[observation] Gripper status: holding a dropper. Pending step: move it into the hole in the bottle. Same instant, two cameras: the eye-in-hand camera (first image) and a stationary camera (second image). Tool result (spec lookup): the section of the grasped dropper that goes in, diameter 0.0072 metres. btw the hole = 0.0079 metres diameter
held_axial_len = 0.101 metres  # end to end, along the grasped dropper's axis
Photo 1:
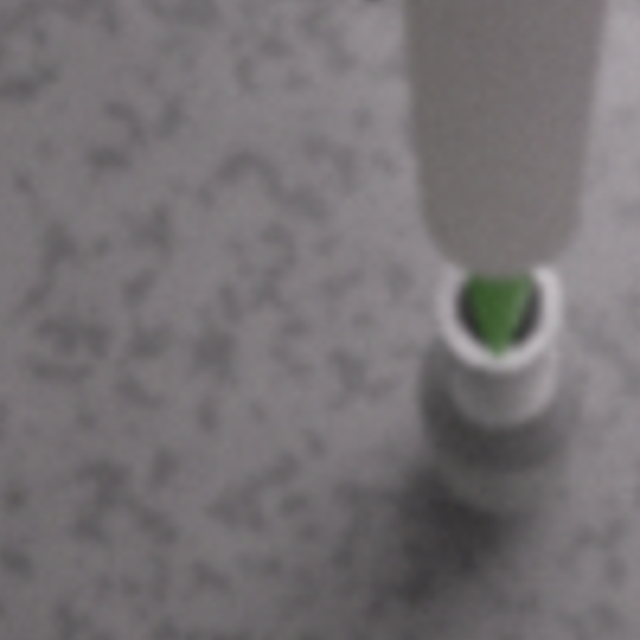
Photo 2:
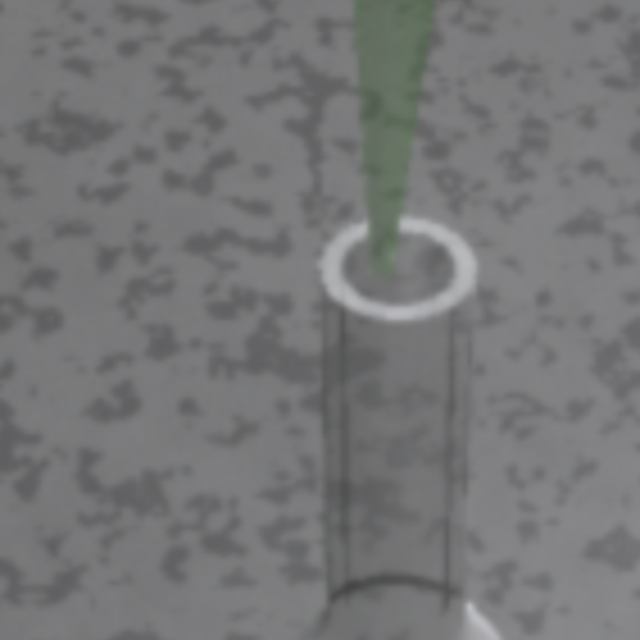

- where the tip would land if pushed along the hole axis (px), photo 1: (497, 359)
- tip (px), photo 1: (497, 351)
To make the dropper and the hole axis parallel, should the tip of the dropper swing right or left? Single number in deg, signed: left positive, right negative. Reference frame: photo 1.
-1
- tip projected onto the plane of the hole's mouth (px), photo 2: (381, 310)
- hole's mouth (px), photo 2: (398, 267)
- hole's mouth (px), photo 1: (499, 305)
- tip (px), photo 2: (381, 271)
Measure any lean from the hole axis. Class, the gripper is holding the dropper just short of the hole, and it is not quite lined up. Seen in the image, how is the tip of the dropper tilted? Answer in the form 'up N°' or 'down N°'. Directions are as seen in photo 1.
down 6°
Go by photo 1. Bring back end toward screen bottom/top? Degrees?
Toward screen bottom, 6°
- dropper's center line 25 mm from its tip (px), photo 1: (499, 245)
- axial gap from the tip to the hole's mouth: 3.4 mm
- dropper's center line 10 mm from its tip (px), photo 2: (387, 141)
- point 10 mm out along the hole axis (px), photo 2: (399, 150)
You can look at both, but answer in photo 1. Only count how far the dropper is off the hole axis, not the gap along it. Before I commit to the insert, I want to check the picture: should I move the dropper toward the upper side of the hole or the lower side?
Move it toward the upper side in the picture.
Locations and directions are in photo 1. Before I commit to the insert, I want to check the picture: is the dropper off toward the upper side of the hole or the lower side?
It's off toward the lower side in the picture.
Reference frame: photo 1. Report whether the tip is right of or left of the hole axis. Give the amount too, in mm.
0.1 mm left
